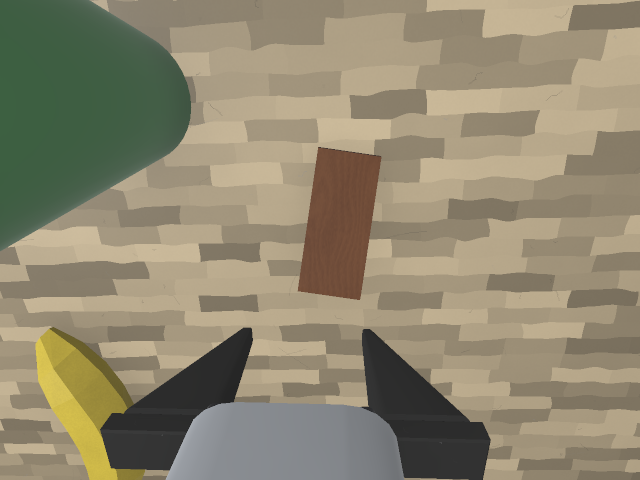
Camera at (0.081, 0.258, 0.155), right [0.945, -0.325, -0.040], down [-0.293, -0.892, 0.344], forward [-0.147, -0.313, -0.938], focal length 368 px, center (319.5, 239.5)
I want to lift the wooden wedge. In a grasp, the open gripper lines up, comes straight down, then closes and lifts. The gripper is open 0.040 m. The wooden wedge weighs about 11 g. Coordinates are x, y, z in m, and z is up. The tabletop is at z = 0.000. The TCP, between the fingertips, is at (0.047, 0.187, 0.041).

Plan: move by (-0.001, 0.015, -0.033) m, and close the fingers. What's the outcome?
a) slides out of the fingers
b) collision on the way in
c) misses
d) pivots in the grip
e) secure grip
b

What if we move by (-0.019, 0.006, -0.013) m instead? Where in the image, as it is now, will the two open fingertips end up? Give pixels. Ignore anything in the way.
(211, 315) and (310, 317)

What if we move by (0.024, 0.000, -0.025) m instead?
(317, 284) and (413, 285)
